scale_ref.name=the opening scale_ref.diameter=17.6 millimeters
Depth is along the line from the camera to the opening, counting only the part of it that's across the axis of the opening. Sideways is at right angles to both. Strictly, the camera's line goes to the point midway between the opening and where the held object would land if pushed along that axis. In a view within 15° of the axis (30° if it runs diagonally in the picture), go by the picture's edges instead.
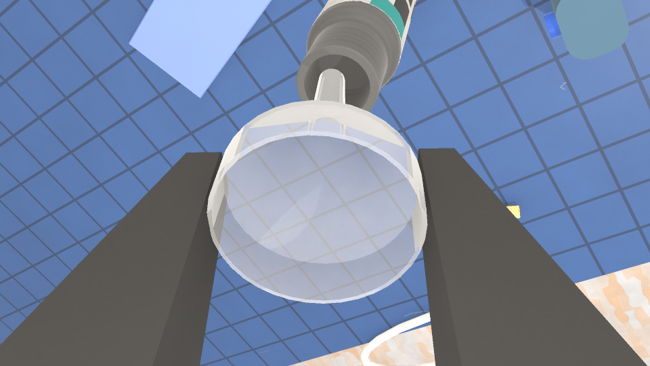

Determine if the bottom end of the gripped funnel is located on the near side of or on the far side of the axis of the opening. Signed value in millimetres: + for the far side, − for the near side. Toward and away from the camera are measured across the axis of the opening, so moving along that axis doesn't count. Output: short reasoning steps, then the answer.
Tip at [331, 80], opening at [336, 86]
Gap along the axis ≈ 6.9 mm
Pushed straight in, it lands at [337, 69]
Its miss has a component of 15.4 px to the near side
Scale that way ≈ 3.52 px/mm
Offset = 15.4 / 3.52 = 4.4 mm
So: -4.4
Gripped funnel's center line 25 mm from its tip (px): [326, 132]
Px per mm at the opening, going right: 3.9
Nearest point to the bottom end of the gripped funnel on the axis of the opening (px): [331, 98]
